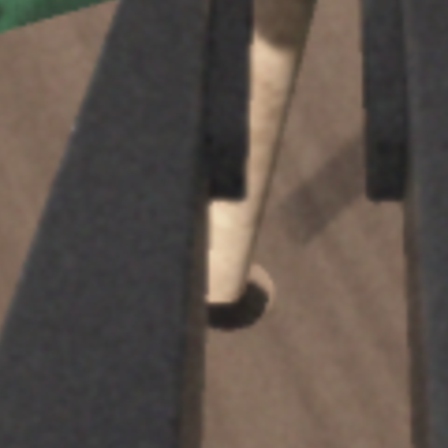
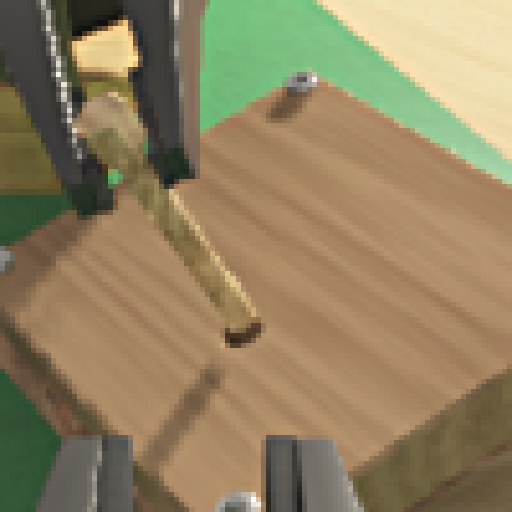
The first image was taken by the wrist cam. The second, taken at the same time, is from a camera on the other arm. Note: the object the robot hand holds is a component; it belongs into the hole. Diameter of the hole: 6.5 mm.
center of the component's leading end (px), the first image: (217, 280)
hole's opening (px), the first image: (229, 294)
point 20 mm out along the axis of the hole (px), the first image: (208, 136)
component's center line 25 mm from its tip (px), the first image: (269, 55)
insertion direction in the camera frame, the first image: [0.04, 0.74, 0.68]
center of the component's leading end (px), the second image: (242, 319)
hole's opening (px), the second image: (240, 331)
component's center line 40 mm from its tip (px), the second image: (117, 140)
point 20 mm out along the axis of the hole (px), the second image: (208, 232)
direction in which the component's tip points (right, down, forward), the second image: [0.45, 0.49, 0.74]
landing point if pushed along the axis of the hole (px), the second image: (245, 329)
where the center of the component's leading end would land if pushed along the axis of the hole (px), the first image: (219, 296)

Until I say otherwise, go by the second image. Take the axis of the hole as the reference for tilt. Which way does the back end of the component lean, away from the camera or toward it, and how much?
Toward the camera, 5 degrees.

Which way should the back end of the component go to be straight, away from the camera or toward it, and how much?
Away from the camera, 5 degrees.

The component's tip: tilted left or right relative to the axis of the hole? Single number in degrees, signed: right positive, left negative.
13

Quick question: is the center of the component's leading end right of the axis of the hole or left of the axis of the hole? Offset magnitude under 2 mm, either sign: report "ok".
ok

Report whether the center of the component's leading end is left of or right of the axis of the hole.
right

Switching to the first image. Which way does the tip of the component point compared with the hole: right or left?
Left

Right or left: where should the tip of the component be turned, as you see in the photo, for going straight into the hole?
right
